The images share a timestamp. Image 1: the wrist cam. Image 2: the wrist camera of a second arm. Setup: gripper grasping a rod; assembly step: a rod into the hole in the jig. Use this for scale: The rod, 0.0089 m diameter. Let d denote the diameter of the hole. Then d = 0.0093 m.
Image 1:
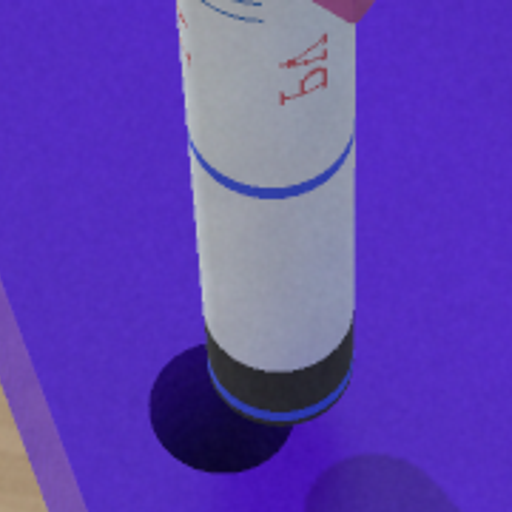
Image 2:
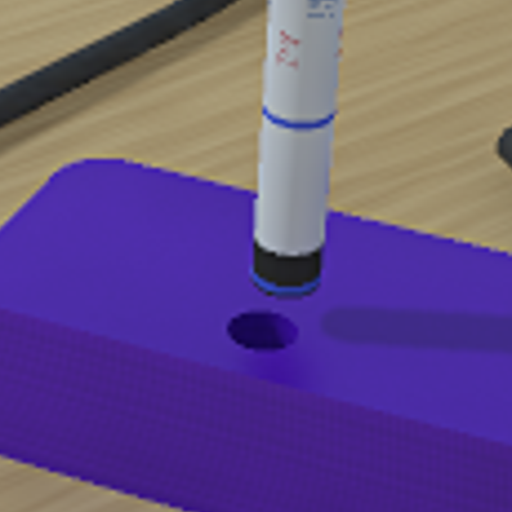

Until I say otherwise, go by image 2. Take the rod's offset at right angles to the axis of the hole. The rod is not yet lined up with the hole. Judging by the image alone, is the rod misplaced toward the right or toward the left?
Toward the right
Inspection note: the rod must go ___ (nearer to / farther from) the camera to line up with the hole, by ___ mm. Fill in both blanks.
Nearer to, 2.7 mm
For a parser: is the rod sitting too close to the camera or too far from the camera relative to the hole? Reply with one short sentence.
It is too far from the camera.
